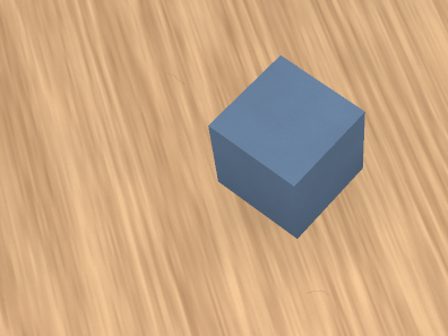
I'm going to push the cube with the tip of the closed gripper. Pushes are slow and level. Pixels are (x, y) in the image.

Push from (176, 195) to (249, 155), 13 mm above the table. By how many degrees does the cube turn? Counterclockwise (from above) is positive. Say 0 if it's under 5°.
-20
